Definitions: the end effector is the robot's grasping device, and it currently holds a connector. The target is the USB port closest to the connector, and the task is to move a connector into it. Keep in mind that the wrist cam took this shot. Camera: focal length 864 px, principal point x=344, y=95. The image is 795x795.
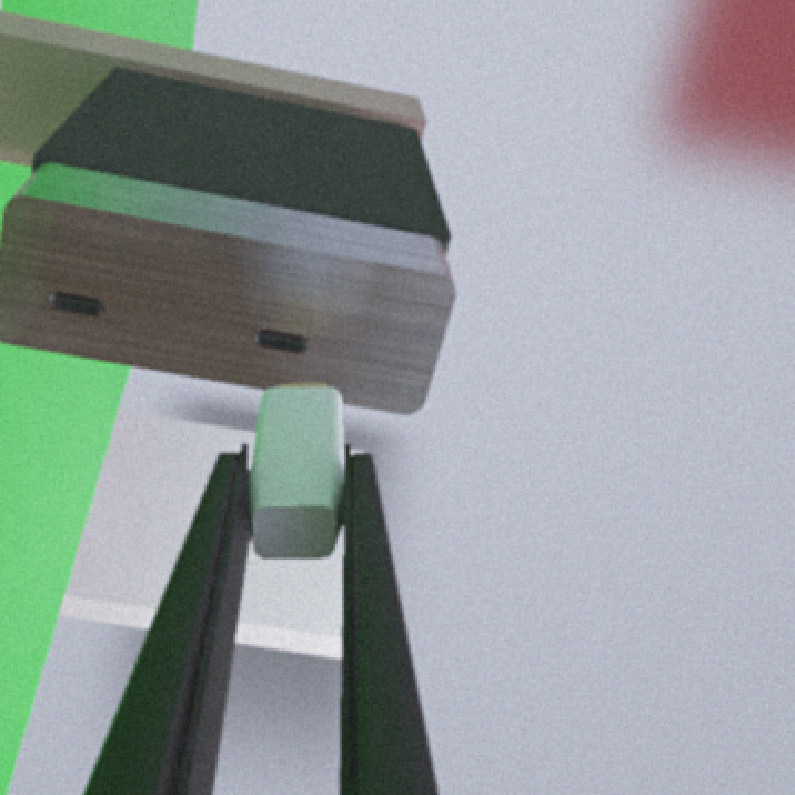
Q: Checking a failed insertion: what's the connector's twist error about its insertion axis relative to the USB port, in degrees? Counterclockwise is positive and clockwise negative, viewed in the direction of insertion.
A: 12°
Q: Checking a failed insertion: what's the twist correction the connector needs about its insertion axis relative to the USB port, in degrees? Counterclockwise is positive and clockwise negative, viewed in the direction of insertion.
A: -12°
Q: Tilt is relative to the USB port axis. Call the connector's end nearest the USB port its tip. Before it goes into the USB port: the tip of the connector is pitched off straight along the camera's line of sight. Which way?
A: Away from the lens
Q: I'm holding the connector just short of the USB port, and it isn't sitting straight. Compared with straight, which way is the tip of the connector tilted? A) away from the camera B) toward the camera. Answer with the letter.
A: A
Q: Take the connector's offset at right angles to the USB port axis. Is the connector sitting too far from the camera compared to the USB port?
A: Yes
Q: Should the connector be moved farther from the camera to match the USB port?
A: No
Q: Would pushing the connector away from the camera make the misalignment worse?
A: Yes
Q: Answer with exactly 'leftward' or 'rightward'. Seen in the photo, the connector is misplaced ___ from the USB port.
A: rightward
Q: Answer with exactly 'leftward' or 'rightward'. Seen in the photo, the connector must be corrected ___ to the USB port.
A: leftward
